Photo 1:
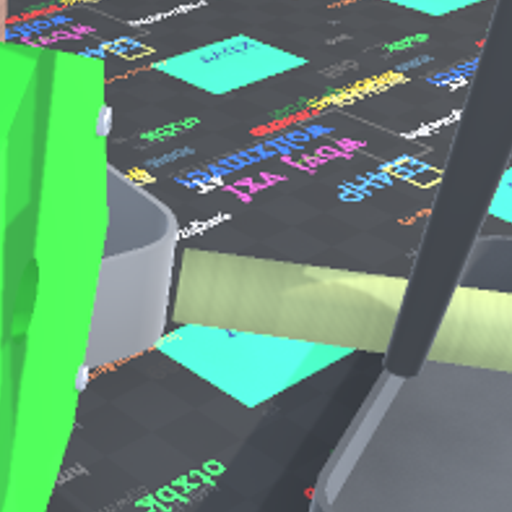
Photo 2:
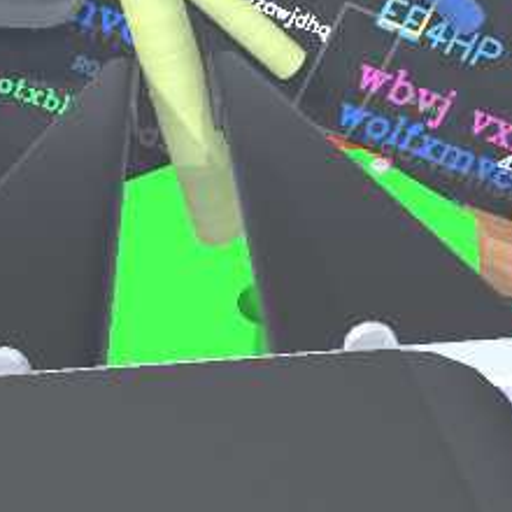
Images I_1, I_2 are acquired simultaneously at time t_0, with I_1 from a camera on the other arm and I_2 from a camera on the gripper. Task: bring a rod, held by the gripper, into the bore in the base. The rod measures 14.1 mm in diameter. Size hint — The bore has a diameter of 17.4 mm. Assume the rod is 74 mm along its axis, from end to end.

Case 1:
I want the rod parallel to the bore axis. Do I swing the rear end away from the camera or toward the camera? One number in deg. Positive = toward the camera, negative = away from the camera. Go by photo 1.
7

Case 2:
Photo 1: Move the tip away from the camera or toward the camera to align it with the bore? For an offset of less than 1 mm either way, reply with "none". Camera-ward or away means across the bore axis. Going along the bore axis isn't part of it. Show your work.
Photo 1: tip at (178, 285), bore at (25, 302)
Photo 2: tip at (221, 228), bore at (269, 300)
Let g be the gap along the axis, d the offset away from photo 1's camera, and s the offset downward in photo 1
s ≈ -8.6 mm
In photo 1 it looks 28.1 mm out along the axis: 0.97 g + 0.23 d = 28.1
In photo 2 it looks -9.3 mm across the axis (right is positive): -0.88 d + 0.47 s = -9.3
Solving: g = 27.6 mm, d = 6.0 mm
So: Toward

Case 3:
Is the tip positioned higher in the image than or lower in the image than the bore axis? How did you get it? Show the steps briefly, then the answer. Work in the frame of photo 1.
Tip at (178, 285), bore at (25, 302)
Gap along the axis ≈ 27.5 mm
Pushed straight in, it lands at (40, 259)
Its miss has a component of 44.6 px up in the image
Scale that way ≈ 5.17 px/mm
Offset = 44.6 / 5.17 = 8.6 mm
So: Higher
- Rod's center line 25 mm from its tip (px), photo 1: (311, 304)
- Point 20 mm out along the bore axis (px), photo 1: (126, 321)
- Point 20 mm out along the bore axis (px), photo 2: (260, 237)
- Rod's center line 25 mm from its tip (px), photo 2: (195, 142)
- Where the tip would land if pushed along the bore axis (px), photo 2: (235, 317)

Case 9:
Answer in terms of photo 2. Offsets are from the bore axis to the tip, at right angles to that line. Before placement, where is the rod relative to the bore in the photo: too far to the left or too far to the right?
It's too far to the left.

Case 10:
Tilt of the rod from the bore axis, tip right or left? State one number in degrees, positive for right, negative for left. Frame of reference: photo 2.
7

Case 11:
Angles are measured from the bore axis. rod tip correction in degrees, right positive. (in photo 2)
-7
